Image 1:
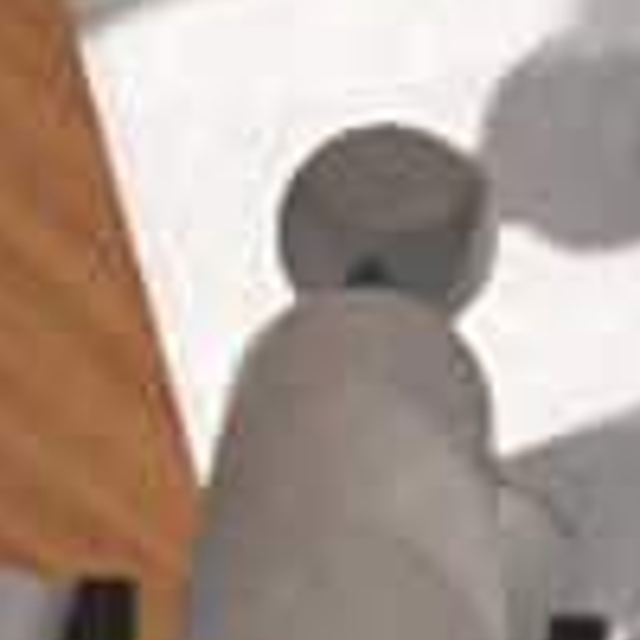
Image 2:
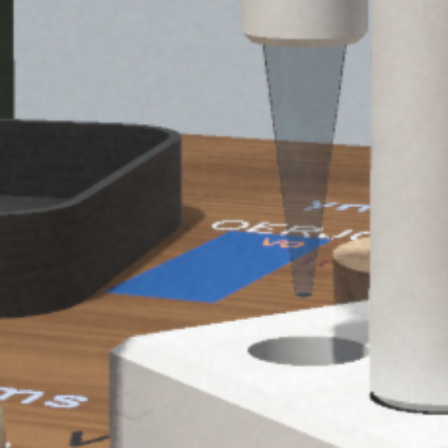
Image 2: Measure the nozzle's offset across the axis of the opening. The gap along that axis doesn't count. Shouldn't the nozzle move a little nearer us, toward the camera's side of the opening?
No

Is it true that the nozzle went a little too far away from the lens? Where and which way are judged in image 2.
No

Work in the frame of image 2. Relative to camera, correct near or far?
Far
